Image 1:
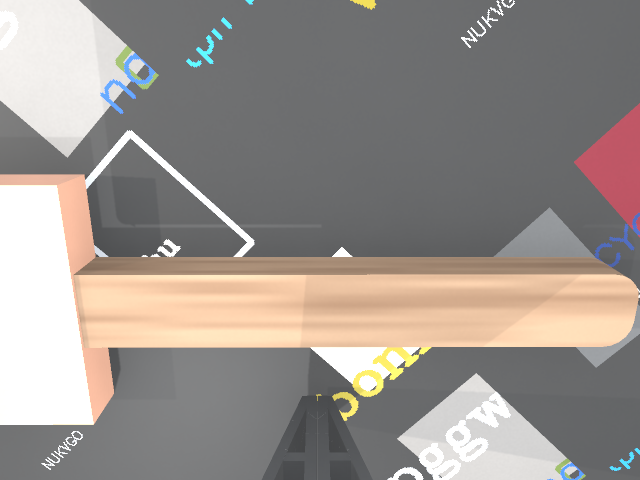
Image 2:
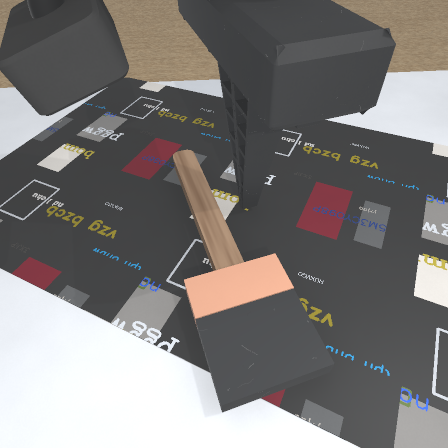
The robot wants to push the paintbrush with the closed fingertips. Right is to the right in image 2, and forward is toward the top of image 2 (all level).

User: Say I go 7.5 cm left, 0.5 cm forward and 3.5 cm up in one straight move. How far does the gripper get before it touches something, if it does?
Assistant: All the way
